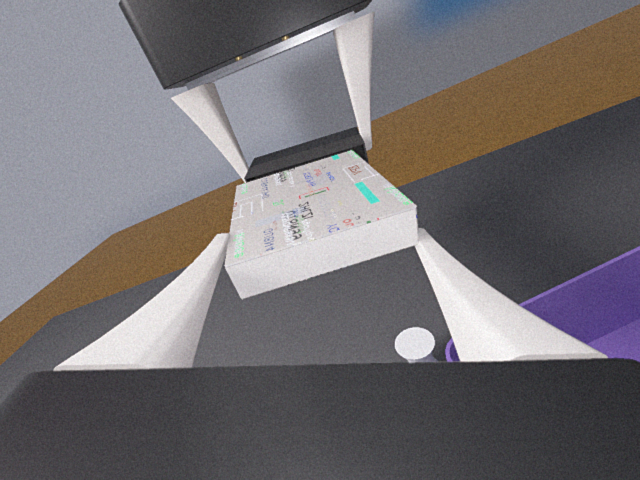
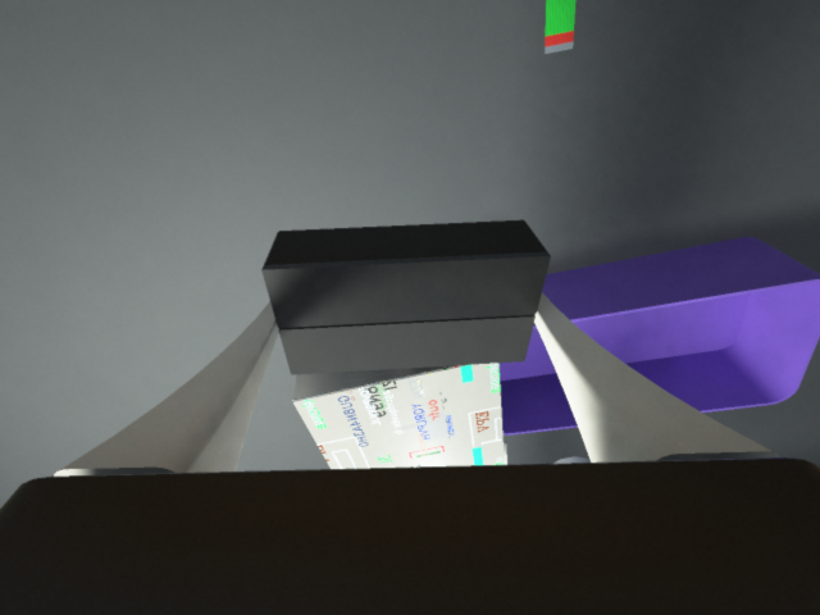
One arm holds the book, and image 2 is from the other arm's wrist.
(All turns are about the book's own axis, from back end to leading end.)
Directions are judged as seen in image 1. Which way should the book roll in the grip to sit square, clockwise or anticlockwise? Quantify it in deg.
13 deg clockwise

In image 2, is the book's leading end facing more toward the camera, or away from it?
Toward

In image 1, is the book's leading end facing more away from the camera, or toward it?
Away

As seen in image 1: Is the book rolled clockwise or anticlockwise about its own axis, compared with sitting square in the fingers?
Anticlockwise
